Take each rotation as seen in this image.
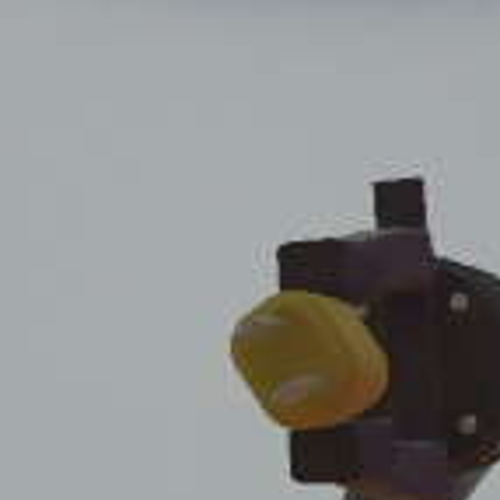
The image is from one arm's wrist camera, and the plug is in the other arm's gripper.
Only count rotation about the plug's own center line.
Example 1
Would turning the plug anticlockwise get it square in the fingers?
no
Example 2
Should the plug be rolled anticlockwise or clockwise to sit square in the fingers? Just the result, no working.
clockwise
